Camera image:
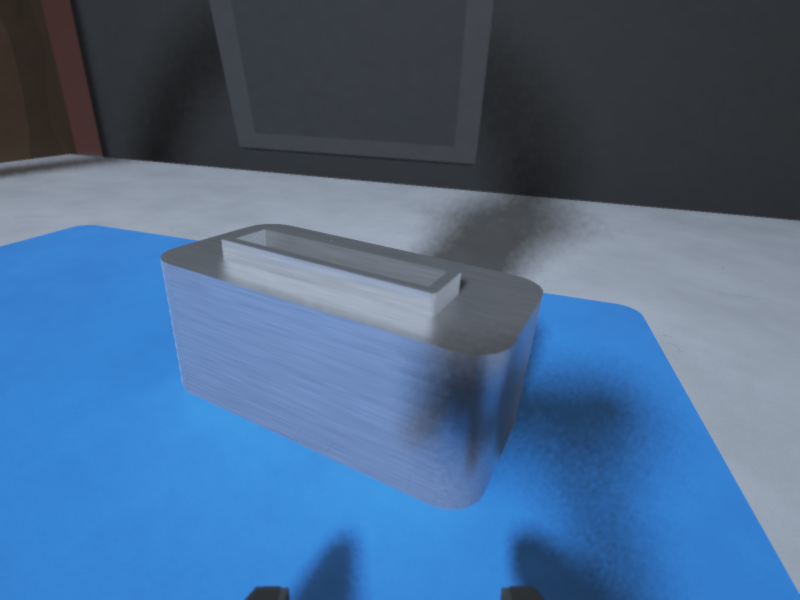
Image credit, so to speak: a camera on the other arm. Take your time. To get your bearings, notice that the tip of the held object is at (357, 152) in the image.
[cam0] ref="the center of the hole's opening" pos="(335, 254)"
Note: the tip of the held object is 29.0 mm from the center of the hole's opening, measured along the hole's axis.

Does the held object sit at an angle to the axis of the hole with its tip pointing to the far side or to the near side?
Far side
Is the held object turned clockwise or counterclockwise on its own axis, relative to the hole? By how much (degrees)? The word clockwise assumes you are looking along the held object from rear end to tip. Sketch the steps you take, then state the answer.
Across its tip, its midline runs from (252, 144) to (471, 160)
Matched to the hole, that would run from (269, 135) to (464, 172)
So it's rolled about 17° counterclockwise
=> Counterclockwise, 17 degrees
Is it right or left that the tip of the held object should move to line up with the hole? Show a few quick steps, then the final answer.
Tip at (357, 152), hole at (335, 254)
Gap along the axis ≈ 29.0 mm
Pushed straight in, it lands at (355, 253)
Its miss has a component of 20.5 px right
Scale that way ≈ 3.36 px/mm
Offset = 20.5 / 3.36 = 6.1 mm
=> Left
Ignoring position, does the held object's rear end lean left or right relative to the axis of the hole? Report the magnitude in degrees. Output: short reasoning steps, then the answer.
Tip at (357, 152)
30 mm back along its center line: (351, 22)
If it were straight, that would be at (360, 23)
The difference has a component of 9.5 px left
At about 4.23 px/mm, that's 9.5 / 4.23 = 2.2 mm
Its rear end leans asin(2.2 / 30) = 4° that way, so its tip points right
=> Left, 4 degrees
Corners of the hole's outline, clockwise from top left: (235, 238), (265, 229), (447, 271), (428, 286)
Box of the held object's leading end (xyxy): [245, 139, 472, 166]
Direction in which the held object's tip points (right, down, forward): [0.00, 0.79, 0.61]
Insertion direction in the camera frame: [-0.06, 0.90, 0.43]
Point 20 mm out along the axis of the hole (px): (335, 185)
